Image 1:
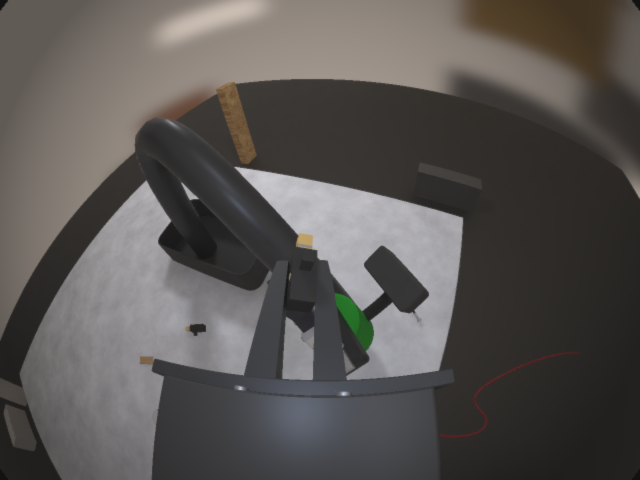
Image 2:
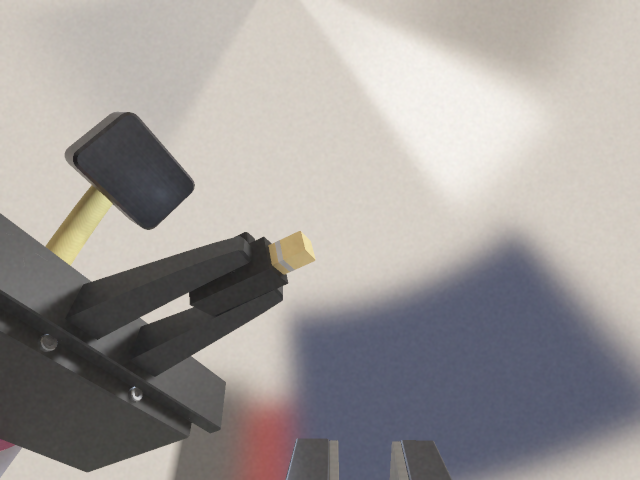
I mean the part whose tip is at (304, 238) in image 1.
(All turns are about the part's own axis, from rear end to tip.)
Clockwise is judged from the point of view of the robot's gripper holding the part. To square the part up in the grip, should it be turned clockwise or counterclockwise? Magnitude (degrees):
Counterclockwise, 16.5 degrees
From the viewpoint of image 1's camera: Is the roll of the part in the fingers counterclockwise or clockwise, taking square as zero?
Clockwise
